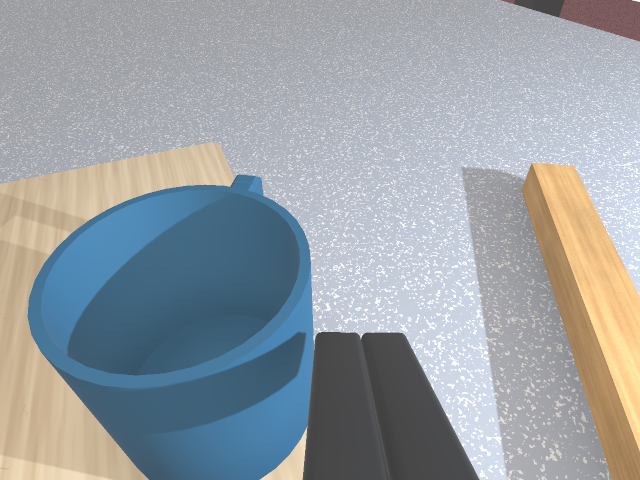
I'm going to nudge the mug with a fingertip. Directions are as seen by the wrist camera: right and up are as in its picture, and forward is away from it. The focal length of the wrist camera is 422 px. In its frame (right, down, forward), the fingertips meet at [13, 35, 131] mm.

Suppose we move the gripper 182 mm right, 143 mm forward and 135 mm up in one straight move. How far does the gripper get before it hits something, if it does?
All the way

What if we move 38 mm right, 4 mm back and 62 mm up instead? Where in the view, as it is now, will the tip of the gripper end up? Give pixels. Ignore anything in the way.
[486, 153]

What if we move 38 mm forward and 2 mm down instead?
[351, 333]

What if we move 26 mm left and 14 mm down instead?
[276, 400]

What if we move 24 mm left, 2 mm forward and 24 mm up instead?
[283, 277]
